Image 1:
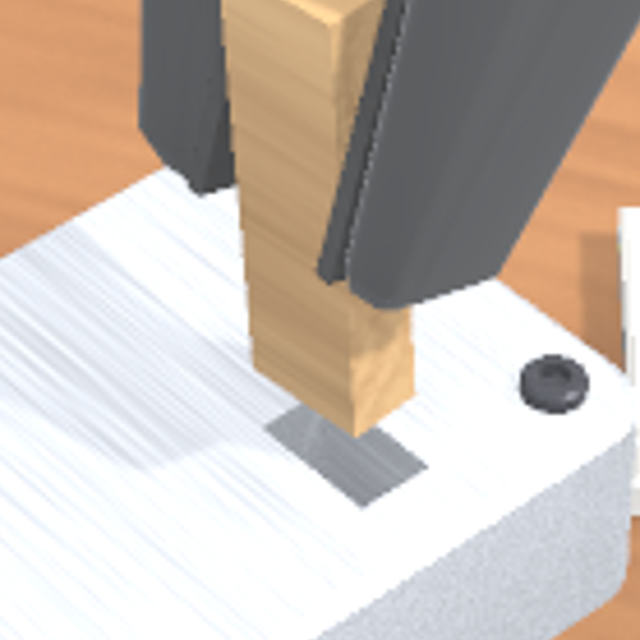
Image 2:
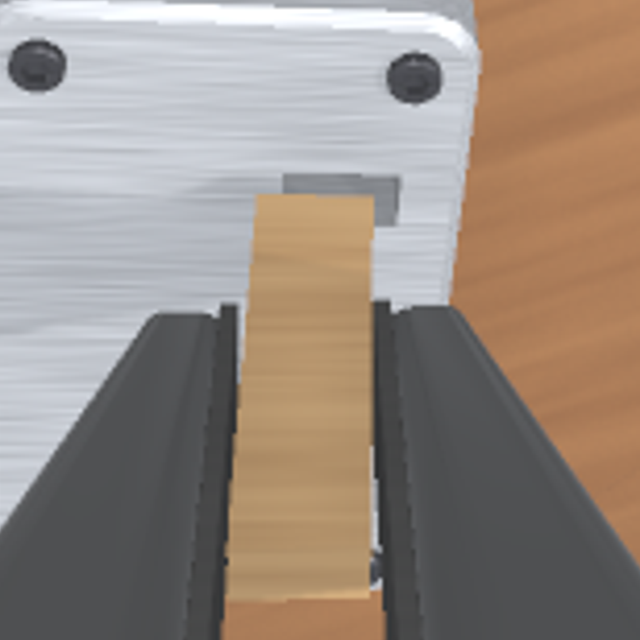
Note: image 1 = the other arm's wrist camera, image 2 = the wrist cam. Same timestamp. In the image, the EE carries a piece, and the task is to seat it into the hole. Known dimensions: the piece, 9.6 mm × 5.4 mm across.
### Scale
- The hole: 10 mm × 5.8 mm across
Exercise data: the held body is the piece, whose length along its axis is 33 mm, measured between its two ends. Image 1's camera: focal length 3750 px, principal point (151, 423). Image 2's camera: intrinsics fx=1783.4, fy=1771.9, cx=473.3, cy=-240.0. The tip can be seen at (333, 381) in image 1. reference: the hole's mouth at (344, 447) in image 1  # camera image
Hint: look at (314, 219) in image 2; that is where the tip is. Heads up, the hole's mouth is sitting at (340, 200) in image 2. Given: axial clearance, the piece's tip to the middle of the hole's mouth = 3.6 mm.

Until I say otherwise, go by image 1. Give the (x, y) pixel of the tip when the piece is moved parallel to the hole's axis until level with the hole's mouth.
(334, 421)
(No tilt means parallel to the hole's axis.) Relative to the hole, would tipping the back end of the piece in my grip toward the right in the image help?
Yes
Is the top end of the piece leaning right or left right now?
Left
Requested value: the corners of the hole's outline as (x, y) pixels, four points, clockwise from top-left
(261, 427), (328, 386), (429, 466), (362, 509)
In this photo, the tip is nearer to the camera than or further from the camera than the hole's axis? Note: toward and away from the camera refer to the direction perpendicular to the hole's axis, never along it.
further
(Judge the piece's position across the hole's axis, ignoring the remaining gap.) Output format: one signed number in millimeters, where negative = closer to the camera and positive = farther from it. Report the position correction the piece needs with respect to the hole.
-2.4
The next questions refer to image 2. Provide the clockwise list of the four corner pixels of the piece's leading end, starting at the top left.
(256, 194), (373, 195), (371, 243), (256, 242)
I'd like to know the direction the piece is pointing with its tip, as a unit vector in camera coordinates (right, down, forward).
[-0.05, -0.50, 0.87]
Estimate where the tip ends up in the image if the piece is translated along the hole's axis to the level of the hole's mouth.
(314, 190)
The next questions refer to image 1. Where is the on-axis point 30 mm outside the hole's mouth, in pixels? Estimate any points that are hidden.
(341, 88)
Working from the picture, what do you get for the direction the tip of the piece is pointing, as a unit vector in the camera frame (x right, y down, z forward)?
[0.08, 0.72, 0.69]
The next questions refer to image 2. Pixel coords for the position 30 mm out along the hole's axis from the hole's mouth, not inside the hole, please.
(346, 491)
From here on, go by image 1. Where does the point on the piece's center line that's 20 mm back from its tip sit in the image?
(317, 144)
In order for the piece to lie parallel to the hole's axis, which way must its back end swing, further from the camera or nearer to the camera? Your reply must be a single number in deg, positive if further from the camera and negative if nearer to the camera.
0
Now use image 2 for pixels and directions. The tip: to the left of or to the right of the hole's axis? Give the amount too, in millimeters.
2.2 mm left
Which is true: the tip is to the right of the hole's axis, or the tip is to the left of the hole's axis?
left
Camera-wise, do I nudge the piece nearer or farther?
farther
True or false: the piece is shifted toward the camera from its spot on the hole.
True
